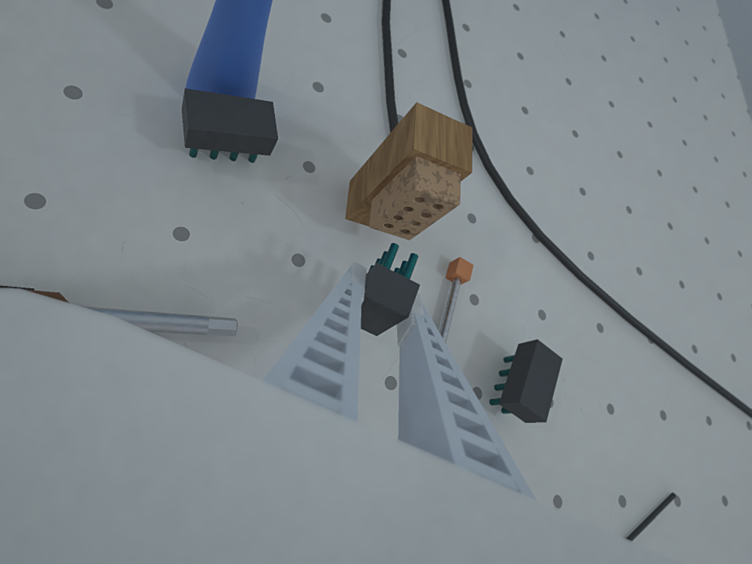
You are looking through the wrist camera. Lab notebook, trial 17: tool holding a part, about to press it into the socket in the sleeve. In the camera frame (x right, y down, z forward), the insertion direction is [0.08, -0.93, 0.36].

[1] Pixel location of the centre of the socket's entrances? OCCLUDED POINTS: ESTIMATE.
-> (411, 217)
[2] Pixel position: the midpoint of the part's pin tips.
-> (393, 261)
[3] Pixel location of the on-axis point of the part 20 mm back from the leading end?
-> (375, 307)
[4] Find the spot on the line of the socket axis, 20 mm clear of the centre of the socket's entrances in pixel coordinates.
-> (408, 264)
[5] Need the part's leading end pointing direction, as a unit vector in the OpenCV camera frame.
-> [0.35, -0.85, 0.40]
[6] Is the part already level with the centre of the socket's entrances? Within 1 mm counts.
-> no
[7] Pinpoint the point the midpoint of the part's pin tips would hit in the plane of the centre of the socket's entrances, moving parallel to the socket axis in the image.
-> (396, 220)
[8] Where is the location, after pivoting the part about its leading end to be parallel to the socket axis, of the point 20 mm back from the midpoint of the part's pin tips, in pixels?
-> (389, 311)
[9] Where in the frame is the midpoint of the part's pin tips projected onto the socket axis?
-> (409, 259)
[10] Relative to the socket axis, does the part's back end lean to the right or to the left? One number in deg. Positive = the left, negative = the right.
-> +15
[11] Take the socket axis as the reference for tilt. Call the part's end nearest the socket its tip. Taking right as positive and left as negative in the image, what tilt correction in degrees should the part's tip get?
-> -15°
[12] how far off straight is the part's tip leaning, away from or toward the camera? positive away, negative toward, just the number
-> +4°
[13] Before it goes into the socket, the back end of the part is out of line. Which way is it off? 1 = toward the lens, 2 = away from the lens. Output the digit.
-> 1
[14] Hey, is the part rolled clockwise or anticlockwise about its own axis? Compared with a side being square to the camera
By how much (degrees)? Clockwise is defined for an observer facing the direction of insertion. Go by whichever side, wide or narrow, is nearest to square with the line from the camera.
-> clockwise, 11 degrees
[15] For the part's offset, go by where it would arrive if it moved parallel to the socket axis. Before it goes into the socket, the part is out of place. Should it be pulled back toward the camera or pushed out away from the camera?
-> Pulled back
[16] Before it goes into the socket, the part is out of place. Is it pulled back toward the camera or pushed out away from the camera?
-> Pushed out
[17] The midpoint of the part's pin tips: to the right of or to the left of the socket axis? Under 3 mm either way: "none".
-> left
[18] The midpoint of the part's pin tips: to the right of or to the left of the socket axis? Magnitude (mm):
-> left, 6.0 mm
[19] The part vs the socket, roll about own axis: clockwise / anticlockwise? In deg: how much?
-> anticlockwise, 8 degrees
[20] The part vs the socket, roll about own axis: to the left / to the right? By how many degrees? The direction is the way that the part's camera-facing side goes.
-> left, 8 degrees
